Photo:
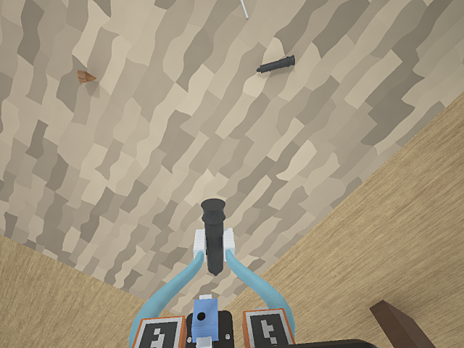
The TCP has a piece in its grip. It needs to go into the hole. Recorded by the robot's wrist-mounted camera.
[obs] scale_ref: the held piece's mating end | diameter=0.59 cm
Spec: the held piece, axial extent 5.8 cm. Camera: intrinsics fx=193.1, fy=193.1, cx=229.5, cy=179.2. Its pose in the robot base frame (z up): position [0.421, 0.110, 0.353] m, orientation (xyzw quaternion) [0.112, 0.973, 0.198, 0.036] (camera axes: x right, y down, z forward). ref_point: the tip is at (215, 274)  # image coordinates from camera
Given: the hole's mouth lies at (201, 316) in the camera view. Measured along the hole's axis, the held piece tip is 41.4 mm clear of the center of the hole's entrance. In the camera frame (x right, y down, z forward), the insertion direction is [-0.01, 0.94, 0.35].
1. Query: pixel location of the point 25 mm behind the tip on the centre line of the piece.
(214, 247)
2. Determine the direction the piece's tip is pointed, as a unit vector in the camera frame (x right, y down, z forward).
[0.00, 0.92, 0.39]
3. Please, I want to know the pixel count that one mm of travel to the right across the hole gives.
1.3
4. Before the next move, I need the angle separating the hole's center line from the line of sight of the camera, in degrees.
35 degrees
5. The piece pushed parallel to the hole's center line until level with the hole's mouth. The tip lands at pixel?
(216, 314)
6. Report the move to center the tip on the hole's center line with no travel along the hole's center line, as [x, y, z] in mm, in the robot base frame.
[11.7, -2.9, 1.8]
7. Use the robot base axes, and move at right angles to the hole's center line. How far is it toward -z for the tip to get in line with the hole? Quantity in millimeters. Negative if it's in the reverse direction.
-1.8
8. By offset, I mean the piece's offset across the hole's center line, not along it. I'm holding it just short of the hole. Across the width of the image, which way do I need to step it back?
To the left.
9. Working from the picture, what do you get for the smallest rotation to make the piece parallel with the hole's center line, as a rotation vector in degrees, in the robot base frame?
[2, -1, 0]
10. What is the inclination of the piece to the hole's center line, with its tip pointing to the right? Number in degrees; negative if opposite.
+1
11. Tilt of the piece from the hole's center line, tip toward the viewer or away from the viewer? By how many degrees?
Away, 2 degrees
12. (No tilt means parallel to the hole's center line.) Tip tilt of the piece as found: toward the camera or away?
As found, the tip is tilted 2° away from the camera.
